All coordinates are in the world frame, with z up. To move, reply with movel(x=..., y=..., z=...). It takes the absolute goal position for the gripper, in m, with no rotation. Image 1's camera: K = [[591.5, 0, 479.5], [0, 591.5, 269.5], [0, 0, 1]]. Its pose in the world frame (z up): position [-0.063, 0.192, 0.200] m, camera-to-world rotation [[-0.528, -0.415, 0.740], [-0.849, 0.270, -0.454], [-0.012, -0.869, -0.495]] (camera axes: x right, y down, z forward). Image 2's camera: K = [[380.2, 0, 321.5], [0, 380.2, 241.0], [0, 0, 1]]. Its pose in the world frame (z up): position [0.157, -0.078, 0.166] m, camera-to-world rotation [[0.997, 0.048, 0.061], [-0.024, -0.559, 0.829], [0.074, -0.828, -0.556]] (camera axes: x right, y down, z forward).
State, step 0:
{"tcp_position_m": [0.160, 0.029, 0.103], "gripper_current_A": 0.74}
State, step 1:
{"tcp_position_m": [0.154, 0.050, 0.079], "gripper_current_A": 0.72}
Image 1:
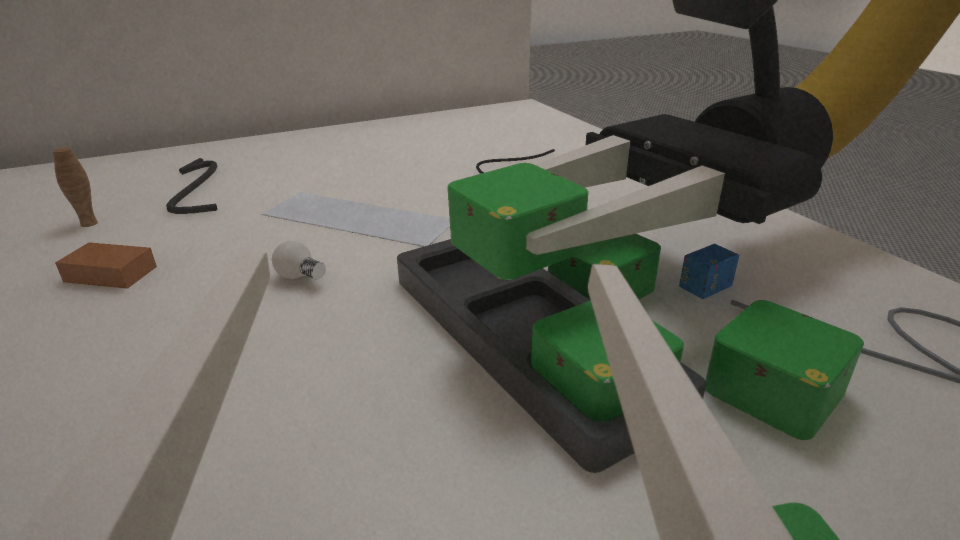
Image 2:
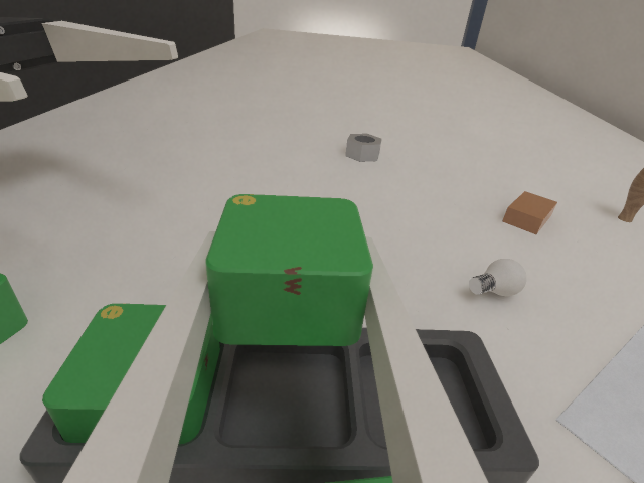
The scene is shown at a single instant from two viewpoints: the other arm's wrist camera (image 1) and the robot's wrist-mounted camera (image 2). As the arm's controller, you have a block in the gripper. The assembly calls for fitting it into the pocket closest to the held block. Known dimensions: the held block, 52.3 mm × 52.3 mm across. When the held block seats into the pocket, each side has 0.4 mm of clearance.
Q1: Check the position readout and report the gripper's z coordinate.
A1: 0.079 m
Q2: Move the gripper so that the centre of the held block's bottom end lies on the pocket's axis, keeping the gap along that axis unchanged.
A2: movel(x=0.155, y=0.040, z=0.079)
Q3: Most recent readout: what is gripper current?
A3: 0.72 A
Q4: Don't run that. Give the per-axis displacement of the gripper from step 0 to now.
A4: [-0.006, 0.021, -0.024]
